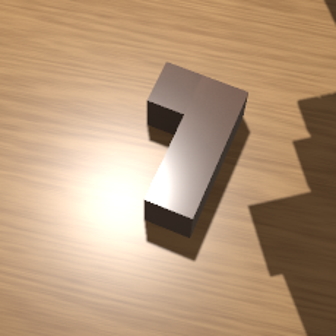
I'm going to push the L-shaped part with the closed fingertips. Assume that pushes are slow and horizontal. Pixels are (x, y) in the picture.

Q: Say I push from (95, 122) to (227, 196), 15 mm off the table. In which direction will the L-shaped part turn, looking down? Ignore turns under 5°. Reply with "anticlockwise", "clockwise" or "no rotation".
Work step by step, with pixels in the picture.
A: In the picture, it goes mostly right.
The center of mass is at (191, 143).
The push's line passes below the center of mass.
Pushing right, below the center of mass, turns it counterclockwise.
Answer: anticlockwise
